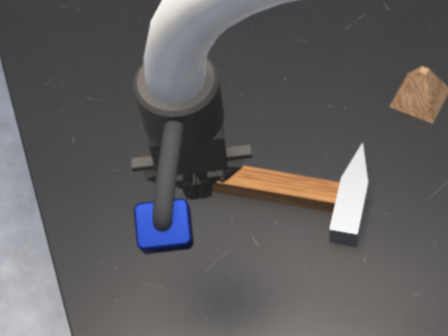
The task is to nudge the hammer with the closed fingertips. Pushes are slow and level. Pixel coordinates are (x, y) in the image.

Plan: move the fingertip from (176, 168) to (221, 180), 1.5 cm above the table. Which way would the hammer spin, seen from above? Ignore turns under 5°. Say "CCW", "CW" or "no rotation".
no rotation
